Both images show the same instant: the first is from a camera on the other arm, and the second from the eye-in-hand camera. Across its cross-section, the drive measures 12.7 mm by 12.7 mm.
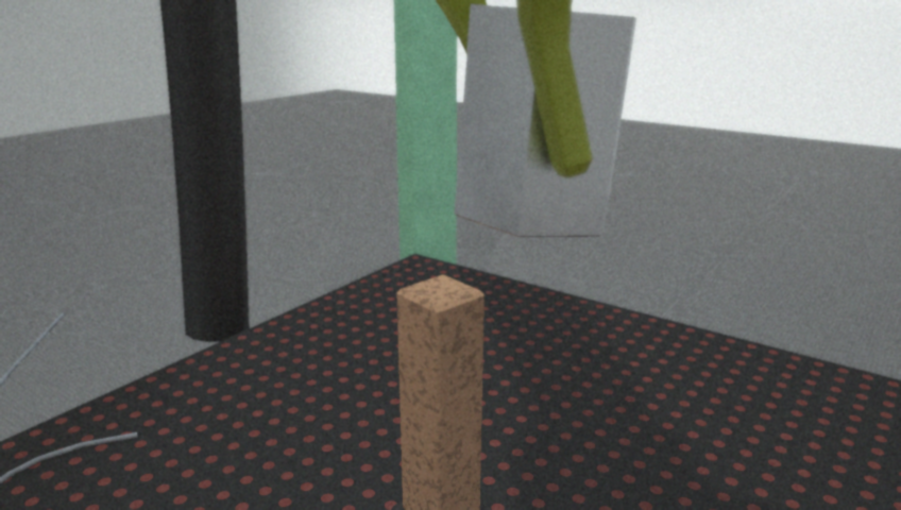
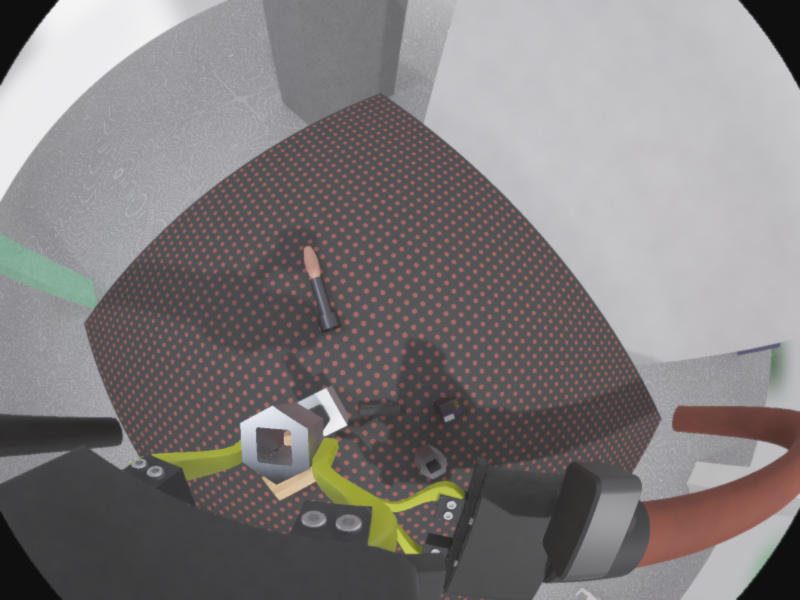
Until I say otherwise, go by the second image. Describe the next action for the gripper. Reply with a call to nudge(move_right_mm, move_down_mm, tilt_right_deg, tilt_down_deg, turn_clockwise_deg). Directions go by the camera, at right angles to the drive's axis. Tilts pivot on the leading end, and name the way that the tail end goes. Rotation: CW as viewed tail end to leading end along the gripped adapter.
nudge(-10.9, 14.5, 1, 4, -27)
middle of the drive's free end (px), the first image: (440, 289)
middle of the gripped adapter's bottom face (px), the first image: (532, 215)
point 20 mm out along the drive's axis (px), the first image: (440, 190)
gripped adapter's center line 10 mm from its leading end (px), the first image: (539, 159)
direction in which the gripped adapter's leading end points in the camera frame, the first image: [-0.07, 0.94, 0.33]
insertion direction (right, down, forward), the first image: [0.00, 0.94, 0.35]
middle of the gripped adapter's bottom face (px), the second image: (297, 432)
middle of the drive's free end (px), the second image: (285, 449)
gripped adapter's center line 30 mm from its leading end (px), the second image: (277, 444)
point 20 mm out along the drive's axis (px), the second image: (274, 460)
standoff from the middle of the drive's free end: 17.5 mm
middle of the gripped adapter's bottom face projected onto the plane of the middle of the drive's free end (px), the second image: (304, 425)
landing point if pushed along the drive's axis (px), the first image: (528, 305)
